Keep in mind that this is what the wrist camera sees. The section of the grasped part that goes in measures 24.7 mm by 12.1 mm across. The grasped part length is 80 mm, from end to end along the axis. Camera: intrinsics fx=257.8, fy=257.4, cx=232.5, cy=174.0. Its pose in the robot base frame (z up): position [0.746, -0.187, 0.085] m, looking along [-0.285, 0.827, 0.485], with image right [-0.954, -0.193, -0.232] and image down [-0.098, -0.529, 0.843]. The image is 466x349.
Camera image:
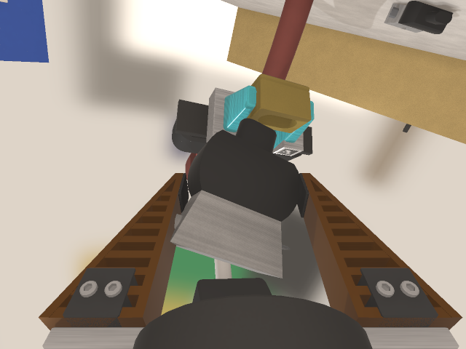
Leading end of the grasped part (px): (258, 128)
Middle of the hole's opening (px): (277, 122)
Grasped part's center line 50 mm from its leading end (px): (236, 204)
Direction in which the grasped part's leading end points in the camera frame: [0.28, -0.89, 0.35]
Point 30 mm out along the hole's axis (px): (278, 167)
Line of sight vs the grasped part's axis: 58°
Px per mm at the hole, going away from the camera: 0.7
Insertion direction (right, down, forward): [0.02, -0.97, 0.26]
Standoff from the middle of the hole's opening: 5.8 mm
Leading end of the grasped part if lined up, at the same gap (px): (277, 130)
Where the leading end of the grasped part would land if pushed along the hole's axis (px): (258, 119)
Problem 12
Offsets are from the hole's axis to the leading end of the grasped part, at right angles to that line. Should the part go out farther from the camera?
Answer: Yes
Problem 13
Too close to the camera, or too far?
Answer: Too close.
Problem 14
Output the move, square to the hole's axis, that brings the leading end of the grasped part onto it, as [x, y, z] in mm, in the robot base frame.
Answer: [-12.3, -0.7, -0.7]
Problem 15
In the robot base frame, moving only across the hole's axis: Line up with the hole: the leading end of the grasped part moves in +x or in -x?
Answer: -x
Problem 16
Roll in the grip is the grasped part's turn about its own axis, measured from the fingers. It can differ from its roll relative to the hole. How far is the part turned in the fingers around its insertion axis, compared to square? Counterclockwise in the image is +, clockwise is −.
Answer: -24°
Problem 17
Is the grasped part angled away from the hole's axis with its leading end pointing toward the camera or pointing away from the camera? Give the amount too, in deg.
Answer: Away, 9°
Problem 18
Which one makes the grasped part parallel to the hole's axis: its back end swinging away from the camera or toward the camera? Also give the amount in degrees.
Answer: Away, 9°
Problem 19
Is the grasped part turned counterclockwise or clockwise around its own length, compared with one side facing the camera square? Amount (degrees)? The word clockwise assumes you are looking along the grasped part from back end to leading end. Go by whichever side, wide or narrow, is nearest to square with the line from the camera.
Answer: Clockwise, 20°
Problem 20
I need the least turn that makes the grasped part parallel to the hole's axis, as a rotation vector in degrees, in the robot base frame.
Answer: [-2, -11, -12]
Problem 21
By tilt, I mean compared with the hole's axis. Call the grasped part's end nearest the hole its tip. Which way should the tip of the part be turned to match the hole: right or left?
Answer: Left
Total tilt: 16°
